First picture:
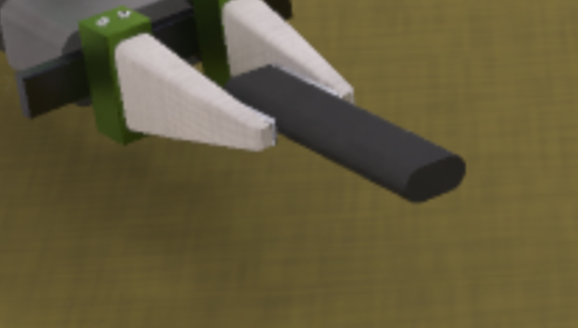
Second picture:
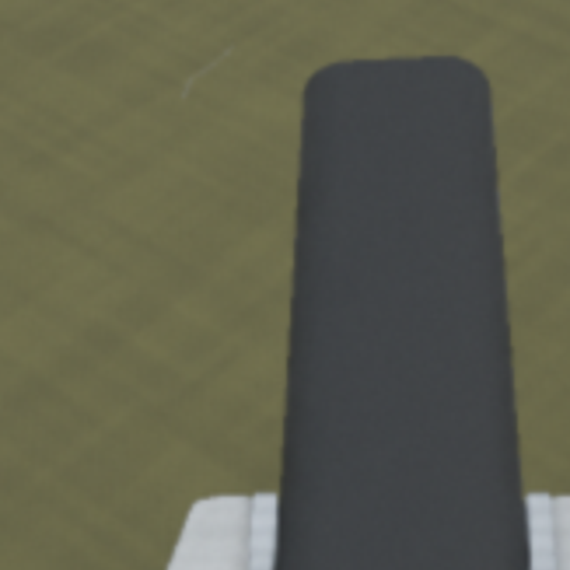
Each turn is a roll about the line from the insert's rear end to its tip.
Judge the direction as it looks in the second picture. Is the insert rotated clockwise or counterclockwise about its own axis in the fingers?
counterclockwise
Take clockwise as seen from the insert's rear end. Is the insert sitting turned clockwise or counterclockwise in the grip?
counterclockwise
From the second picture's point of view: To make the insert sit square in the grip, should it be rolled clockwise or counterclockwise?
clockwise
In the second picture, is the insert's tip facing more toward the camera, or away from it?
away
